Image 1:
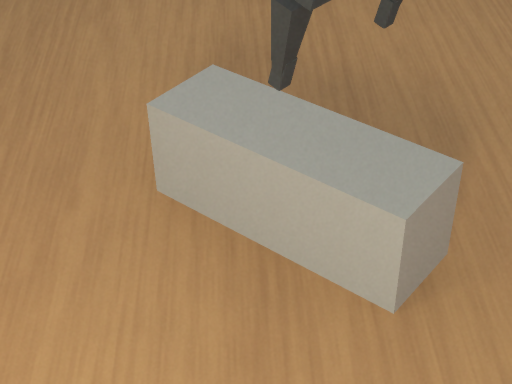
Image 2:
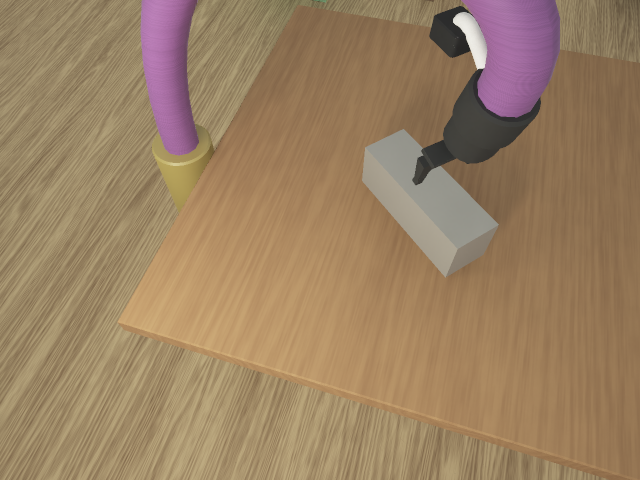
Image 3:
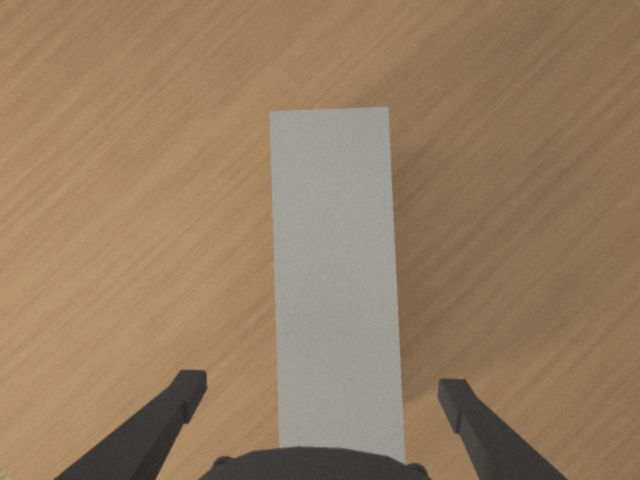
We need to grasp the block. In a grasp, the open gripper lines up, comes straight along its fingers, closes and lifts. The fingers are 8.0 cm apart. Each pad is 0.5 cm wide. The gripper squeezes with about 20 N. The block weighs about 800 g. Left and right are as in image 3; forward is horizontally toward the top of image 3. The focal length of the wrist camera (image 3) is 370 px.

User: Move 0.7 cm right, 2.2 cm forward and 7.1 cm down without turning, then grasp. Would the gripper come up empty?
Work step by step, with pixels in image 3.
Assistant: Open fingertips: (262, 297) and (409, 301)
Their height above the table: 6.7 cm
Way in: clear.
The fingers overlap it by 0.5 cm from their tips.
Width at the pads: 6.5 cm
Once gripped, the pads press on it head-on.
Weight: about 800 g
Center of mass: (334, 281)
The pads can hold that.
Answer: No.

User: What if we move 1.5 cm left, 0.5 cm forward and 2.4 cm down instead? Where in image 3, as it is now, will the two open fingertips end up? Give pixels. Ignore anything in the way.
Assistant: (190, 348) and (383, 354)

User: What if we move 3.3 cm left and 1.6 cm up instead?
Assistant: (84, 396) and (344, 405)
